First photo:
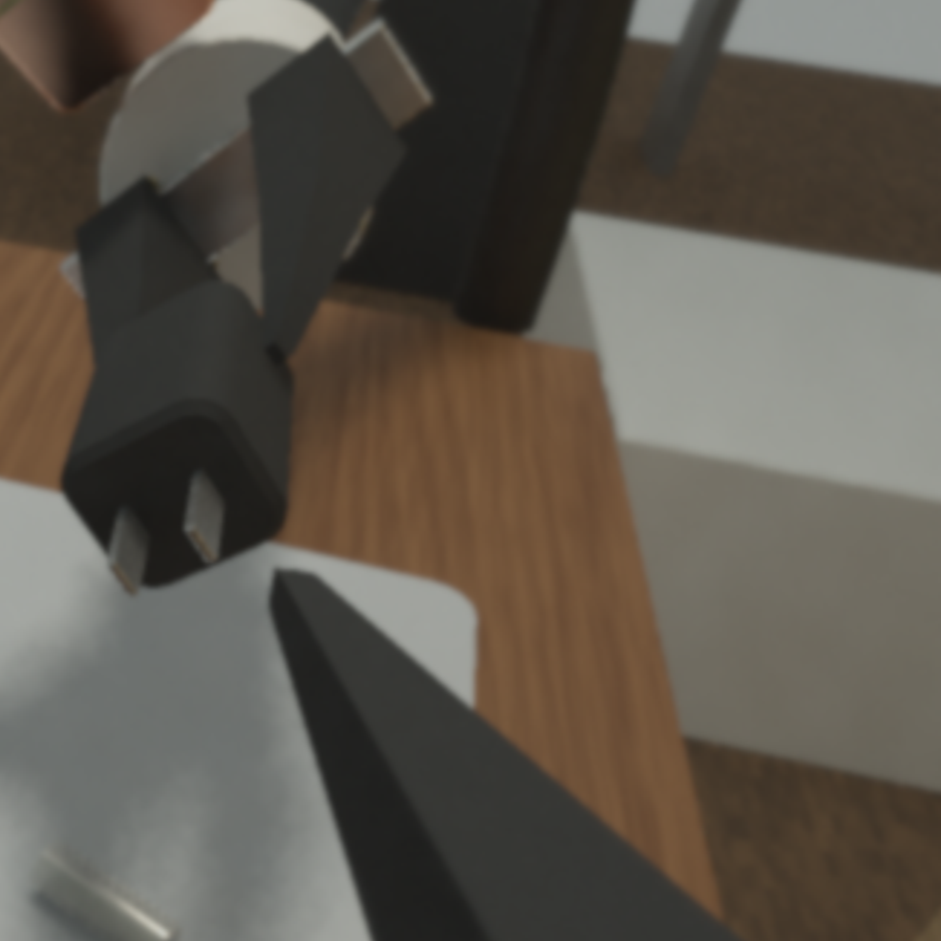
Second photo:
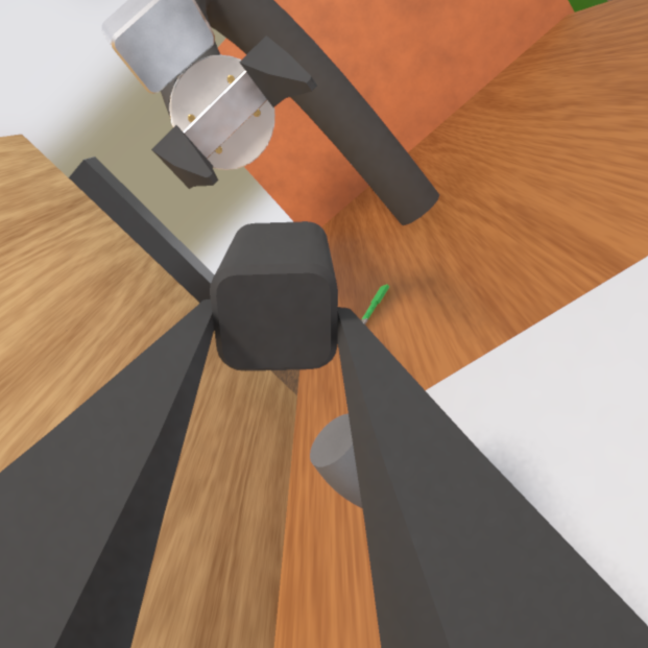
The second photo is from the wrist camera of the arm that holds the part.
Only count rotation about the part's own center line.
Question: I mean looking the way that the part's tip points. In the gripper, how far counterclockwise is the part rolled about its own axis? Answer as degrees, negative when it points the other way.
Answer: 6
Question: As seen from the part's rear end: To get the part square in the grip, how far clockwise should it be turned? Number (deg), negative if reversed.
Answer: 6
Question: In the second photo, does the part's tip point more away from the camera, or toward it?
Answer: away
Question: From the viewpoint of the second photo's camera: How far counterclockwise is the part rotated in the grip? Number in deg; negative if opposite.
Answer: 6
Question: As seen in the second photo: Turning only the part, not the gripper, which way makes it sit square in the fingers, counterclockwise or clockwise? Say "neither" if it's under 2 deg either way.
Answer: clockwise
